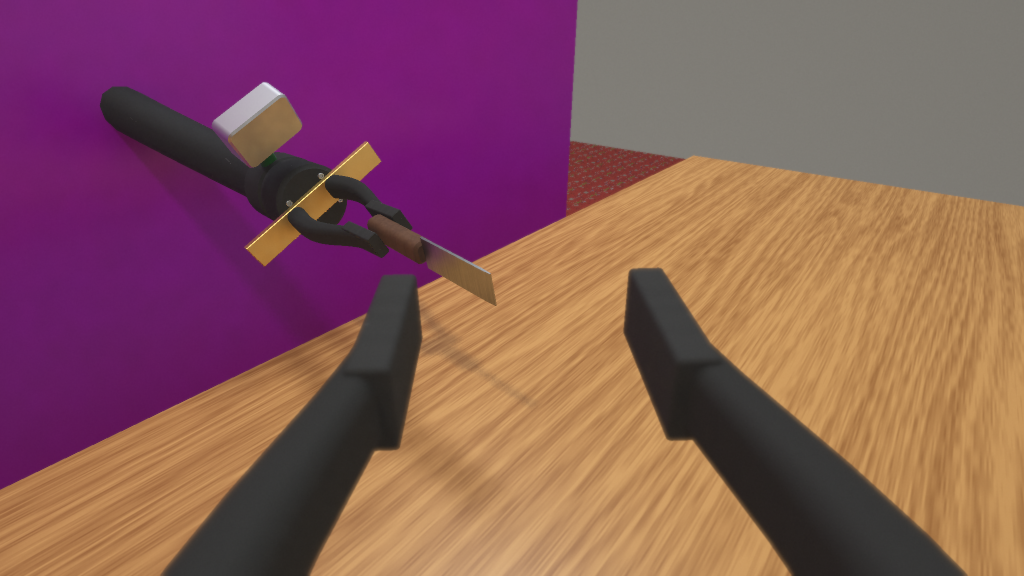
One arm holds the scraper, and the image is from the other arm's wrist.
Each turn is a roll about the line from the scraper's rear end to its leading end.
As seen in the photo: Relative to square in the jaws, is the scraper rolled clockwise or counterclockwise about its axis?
clockwise
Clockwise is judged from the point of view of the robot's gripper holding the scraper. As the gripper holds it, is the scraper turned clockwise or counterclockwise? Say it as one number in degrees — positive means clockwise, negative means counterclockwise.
-15.6
